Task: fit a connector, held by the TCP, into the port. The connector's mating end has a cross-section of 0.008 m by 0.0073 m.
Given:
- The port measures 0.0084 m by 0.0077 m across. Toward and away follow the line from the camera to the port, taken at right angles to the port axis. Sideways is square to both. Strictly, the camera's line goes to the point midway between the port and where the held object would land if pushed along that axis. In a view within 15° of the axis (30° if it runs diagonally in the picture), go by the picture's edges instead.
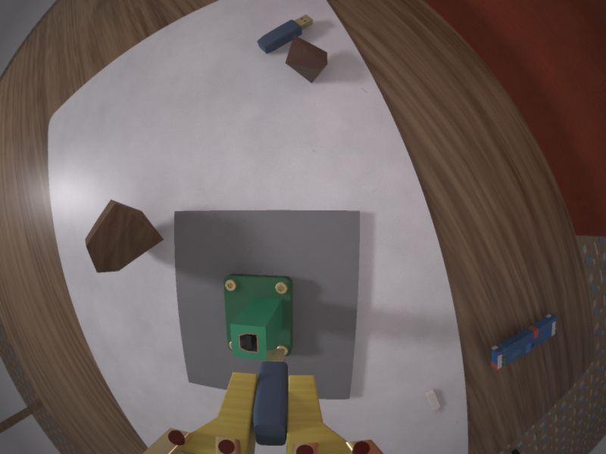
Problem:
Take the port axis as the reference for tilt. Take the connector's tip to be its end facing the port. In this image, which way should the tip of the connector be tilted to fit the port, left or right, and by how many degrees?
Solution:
Right, 9 degrees

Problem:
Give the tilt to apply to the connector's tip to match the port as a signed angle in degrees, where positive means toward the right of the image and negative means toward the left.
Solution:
+9°

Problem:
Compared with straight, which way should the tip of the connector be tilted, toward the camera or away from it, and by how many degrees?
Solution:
Away from the camera, 3°

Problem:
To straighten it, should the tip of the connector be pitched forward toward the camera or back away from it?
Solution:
The tip should be pitched back away from the camera.

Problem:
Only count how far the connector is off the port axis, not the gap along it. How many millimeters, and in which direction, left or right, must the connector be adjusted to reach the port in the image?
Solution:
13.1 mm, left
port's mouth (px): (248, 342)
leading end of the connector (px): (275, 355)
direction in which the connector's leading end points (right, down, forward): [-0.05, -0.13, 0.99]
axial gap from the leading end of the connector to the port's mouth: 2.4 mm
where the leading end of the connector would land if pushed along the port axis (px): (276, 353)
